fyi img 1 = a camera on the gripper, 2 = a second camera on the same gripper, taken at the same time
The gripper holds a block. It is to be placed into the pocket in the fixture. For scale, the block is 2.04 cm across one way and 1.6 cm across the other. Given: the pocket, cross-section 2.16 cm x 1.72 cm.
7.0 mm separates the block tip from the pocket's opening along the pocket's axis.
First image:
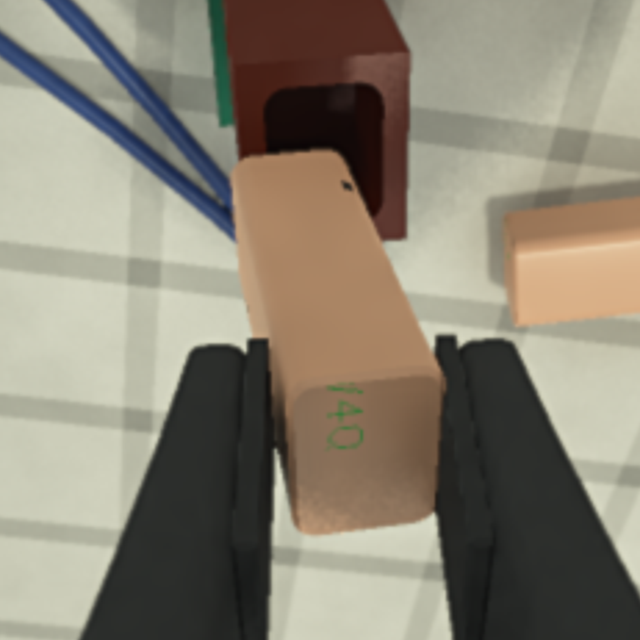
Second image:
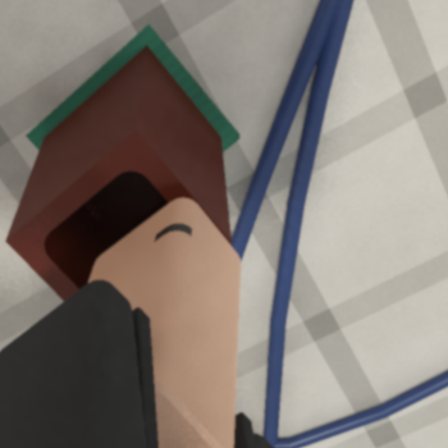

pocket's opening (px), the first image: (325, 158)
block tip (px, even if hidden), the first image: (290, 220)
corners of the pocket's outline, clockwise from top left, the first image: (261, 89), (384, 80), (383, 220), (271, 229)
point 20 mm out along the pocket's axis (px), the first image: (342, 223)
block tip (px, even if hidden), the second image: (167, 265)
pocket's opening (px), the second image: (117, 242)
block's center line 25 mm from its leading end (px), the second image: (152, 338)
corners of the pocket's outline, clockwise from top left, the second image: (35, 243), (133, 162), (200, 240), (103, 314)
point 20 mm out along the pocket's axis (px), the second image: (110, 296)
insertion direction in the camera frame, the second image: [0.06, -0.57, 0.82]
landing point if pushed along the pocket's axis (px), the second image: (167, 247)
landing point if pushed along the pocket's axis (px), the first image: (286, 198)

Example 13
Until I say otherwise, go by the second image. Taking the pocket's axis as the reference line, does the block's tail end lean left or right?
left

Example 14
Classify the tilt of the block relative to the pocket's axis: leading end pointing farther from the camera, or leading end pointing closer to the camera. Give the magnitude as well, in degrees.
farther, 1°

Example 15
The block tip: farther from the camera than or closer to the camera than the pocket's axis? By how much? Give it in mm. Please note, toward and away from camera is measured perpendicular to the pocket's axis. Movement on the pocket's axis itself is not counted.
farther, 0.2 mm
